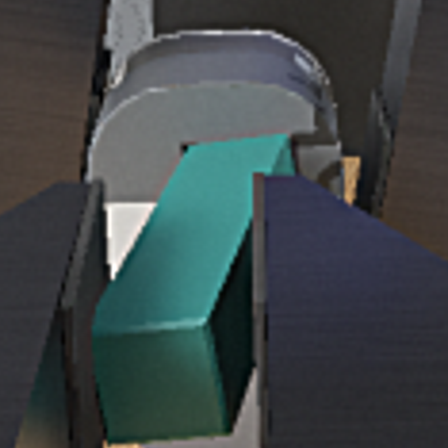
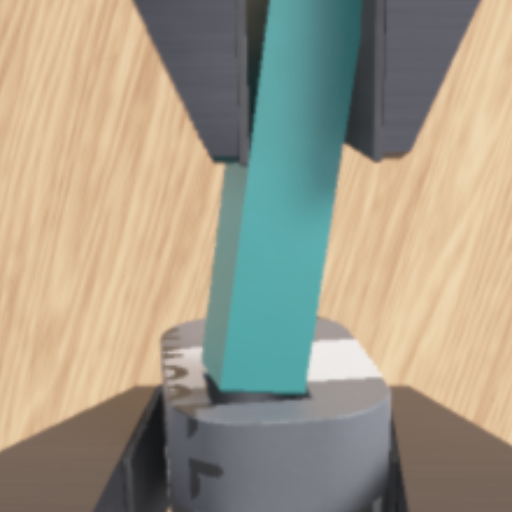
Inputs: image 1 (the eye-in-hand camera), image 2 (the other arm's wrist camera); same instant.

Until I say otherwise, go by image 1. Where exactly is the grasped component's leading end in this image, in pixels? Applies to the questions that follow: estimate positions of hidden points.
(247,184)

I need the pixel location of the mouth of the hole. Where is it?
(242,197)

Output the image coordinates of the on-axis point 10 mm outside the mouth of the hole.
(241,240)

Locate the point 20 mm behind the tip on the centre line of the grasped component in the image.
(204,278)

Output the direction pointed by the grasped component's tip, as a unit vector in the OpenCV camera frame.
[0.13, -0.33, 0.94]

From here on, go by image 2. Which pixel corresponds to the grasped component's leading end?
(251,379)

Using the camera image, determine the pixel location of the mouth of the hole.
(255,384)

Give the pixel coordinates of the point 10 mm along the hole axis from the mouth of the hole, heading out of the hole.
(253,285)

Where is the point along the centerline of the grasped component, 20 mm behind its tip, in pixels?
(280,171)

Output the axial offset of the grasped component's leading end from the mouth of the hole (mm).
1.0

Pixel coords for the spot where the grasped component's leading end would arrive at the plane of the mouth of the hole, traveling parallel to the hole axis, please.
(251,390)

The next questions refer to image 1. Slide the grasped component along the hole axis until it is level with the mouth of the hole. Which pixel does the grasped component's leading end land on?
(247,180)

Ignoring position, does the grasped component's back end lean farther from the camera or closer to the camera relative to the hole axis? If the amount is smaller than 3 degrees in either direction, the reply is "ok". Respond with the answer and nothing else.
ok

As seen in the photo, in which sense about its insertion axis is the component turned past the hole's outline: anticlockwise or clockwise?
anticlockwise

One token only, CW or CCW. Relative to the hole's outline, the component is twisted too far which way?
CCW

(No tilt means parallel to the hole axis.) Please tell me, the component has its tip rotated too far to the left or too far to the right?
Too far to the right.

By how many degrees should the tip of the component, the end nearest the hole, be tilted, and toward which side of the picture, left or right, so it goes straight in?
9° to the left

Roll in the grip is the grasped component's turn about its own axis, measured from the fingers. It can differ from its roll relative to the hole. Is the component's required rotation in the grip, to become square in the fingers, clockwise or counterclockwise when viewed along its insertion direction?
Clockwise

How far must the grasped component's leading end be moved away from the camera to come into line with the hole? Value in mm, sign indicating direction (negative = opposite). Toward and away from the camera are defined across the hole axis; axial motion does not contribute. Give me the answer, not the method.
1.5

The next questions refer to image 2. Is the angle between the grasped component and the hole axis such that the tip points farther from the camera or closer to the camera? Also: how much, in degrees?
2 degrees closer

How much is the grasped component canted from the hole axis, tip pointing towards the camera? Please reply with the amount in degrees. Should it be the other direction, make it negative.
2
